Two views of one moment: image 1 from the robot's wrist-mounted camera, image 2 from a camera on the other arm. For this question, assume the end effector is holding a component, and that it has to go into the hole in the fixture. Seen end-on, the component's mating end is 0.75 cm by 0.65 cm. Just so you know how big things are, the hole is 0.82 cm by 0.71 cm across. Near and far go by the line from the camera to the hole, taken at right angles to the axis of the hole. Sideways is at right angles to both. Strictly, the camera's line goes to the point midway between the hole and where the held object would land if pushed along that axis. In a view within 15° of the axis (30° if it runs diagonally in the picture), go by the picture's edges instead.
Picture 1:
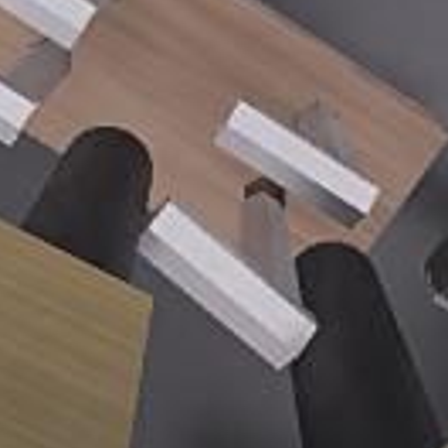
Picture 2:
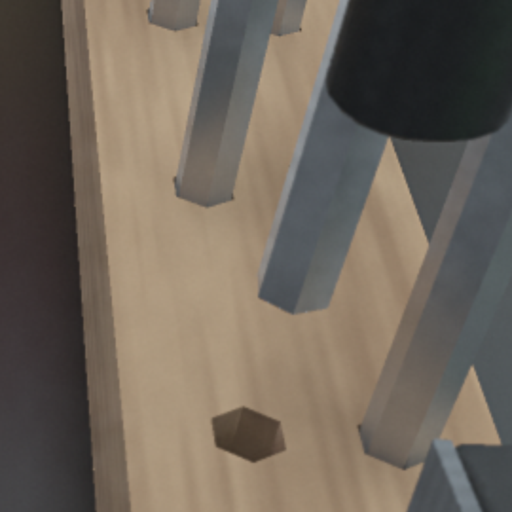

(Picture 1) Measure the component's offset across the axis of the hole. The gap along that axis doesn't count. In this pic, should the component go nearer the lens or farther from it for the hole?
Farther
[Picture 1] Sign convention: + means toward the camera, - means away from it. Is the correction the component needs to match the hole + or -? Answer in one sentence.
The correction is -.
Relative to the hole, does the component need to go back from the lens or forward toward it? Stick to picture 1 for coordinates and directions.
Back from the lens, 2.0 mm.
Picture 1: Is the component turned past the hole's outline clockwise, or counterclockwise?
clockwise
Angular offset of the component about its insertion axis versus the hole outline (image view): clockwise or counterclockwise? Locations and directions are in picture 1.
clockwise
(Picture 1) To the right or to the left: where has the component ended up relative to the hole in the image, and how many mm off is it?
To the left, 1.1 mm
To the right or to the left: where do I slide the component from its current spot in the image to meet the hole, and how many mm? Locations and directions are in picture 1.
To the right, 1.1 mm
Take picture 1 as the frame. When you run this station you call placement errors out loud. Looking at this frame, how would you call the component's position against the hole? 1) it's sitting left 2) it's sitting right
1
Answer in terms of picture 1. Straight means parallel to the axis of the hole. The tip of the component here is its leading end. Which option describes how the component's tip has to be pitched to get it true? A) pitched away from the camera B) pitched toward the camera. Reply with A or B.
B
